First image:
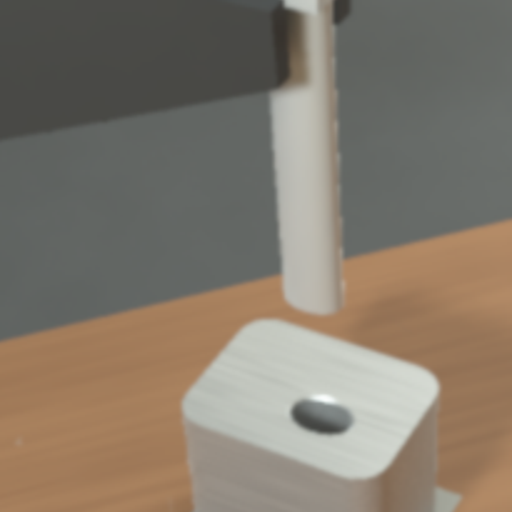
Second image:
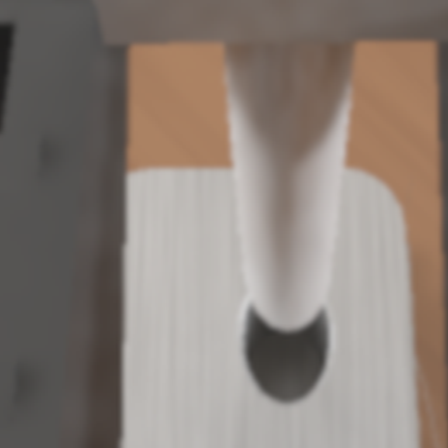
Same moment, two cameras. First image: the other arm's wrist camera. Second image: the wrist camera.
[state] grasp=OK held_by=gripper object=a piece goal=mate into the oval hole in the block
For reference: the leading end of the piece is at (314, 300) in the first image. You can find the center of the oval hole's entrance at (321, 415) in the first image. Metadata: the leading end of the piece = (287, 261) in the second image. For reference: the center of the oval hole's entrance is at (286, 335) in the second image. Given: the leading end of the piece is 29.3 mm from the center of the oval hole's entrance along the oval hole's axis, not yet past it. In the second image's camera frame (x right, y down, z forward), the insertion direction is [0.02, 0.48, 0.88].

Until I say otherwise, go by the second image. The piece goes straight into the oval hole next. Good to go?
Yes. It's lined up and straight, so push it straight in.
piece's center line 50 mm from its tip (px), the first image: (301, 64)
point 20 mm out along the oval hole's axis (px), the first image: (317, 338)
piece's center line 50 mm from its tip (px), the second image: (289, 19)
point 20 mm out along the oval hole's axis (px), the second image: (286, 284)
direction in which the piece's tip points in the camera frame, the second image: [0.03, 0.48, 0.88]
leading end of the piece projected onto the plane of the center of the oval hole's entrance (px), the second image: (286, 339)
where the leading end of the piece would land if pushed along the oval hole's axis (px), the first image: (319, 415)

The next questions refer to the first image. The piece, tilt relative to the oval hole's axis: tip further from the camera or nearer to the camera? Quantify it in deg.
nearer, 0.2 degrees
